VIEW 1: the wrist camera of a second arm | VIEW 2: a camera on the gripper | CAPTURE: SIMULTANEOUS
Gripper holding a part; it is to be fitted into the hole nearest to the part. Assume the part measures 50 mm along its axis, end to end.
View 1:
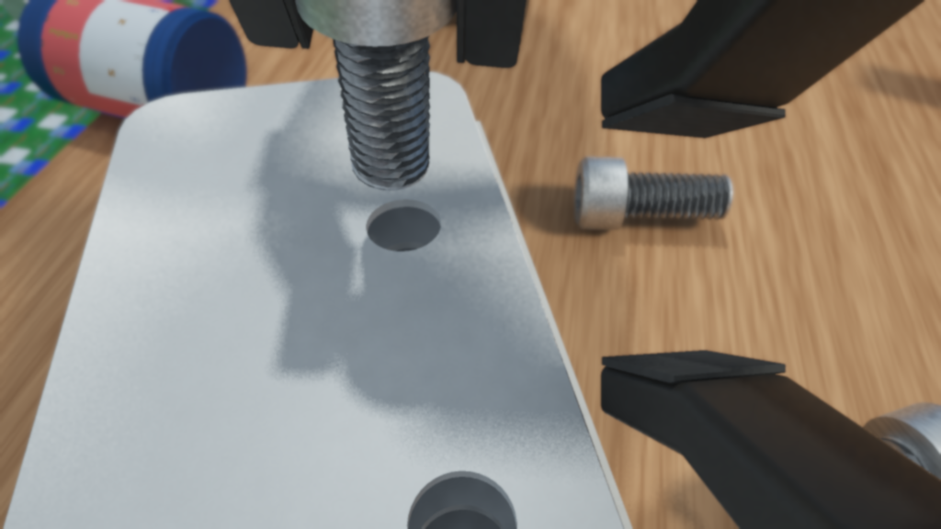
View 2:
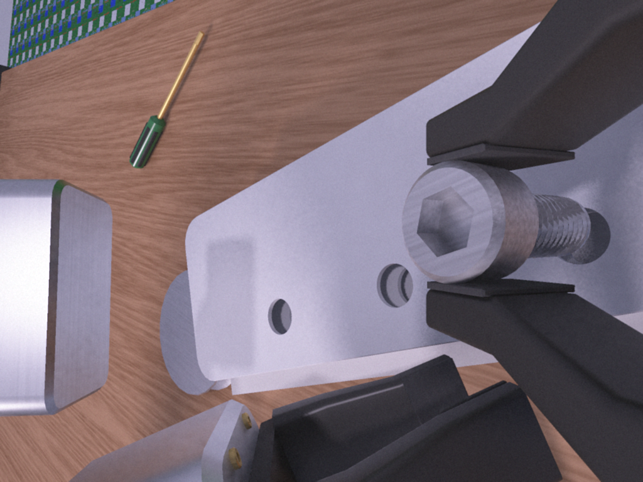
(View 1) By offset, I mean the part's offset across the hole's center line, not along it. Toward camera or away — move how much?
1 mm toward the camera.

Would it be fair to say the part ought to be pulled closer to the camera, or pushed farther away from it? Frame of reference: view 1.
pulled

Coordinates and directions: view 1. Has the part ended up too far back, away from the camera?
Yes

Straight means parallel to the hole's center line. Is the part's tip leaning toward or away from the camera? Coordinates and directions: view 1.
It's leaning away from the camera.

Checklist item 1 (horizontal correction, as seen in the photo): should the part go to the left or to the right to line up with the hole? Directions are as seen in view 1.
Right
